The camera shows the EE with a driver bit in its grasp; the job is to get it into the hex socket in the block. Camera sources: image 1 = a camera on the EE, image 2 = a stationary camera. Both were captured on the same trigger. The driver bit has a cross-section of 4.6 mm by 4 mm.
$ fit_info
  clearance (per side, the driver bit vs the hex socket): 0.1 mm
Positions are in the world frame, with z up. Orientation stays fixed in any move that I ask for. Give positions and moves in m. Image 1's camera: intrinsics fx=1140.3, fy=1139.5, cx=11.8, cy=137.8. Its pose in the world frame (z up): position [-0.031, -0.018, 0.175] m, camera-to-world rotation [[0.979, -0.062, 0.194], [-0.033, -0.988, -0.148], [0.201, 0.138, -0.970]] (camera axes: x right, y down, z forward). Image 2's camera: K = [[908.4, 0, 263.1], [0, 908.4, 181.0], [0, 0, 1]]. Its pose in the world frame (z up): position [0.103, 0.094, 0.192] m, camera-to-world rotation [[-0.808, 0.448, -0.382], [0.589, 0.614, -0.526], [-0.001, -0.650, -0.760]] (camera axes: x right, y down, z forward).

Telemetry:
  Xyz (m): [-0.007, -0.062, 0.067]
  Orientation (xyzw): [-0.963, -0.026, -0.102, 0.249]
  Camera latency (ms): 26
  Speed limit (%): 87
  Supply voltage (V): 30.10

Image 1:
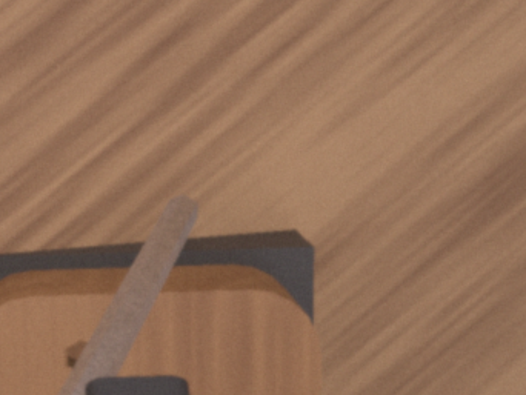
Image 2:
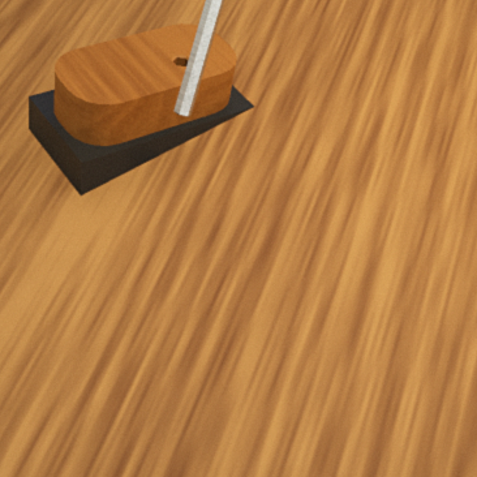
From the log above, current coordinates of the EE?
[-0.007, -0.062, 0.067]
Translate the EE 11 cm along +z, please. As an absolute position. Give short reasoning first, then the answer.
Now at [-0.007, -0.062, 0.067]
Move by [0.000, 0.000, 0.110]
x: -0.007 + 0.000 = -0.007
y: -0.062 + 0.000 = -0.062
z: 0.067 + 0.110 = 0.177
Answer: [-0.007, -0.062, 0.177]
